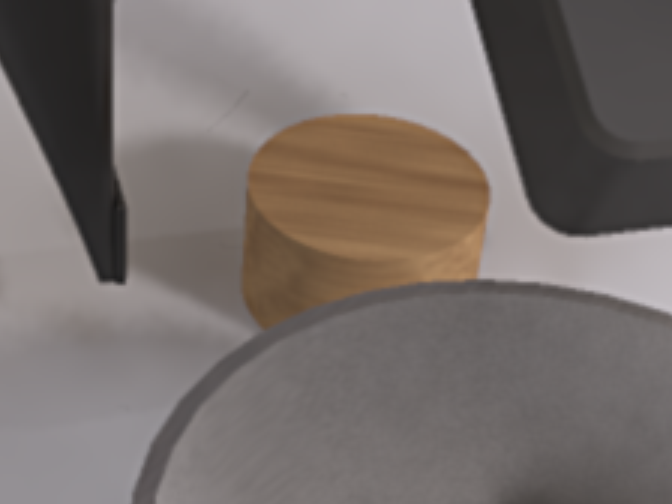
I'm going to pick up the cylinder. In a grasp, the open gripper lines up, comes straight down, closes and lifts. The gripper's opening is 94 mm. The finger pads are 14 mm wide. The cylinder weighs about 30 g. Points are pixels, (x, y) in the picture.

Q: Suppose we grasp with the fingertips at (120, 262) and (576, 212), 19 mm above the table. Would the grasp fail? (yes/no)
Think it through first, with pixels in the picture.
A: Way in: clear.
The fingers overlap it by 9 mm from their tips.
Width at the pads: 48 mm
Once gripped, the pads press on it head-on.
Weight: about 30 g
Center of mass: (362, 237), 5 mm horizontally from the middle of where it's gripped
The pads can hold that.
Answer: no
